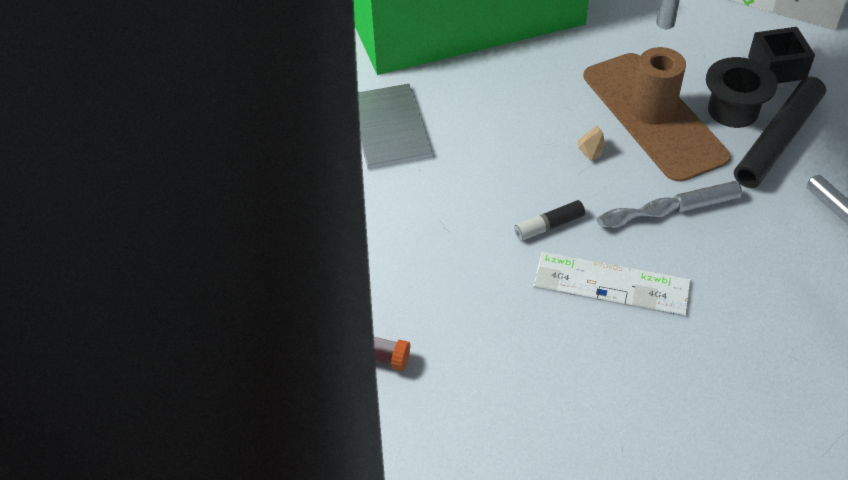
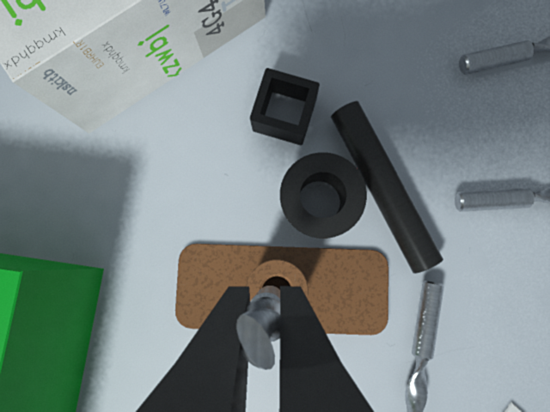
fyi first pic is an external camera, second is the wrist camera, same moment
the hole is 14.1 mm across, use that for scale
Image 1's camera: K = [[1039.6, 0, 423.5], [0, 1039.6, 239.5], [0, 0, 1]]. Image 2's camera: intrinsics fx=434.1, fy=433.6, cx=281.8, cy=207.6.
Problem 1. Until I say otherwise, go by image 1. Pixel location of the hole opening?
(662, 61)

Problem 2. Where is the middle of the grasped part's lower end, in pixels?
(665, 24)

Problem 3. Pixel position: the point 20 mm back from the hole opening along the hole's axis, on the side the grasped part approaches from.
(667, 37)

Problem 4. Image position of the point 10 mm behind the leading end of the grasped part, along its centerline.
(667, 11)

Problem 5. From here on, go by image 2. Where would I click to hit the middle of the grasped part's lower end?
(269, 300)

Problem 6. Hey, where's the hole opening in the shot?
(276, 291)

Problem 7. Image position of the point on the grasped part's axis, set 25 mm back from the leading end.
(267, 306)

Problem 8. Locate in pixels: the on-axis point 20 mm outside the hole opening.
(276, 294)

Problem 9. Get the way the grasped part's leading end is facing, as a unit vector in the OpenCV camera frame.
[0.00, 0.12, 0.99]

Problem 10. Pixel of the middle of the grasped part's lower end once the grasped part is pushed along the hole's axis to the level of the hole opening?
(271, 295)

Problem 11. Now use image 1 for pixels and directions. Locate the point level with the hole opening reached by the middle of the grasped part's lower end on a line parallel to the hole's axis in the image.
(658, 60)

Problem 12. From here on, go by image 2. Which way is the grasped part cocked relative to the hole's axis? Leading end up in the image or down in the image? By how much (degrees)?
0°

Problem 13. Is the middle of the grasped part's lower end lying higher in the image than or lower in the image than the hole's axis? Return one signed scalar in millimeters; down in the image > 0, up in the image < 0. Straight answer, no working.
1.6

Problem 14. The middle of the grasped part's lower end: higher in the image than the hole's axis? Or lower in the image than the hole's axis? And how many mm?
1.6 mm lower

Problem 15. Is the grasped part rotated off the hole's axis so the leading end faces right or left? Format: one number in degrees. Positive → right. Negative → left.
0
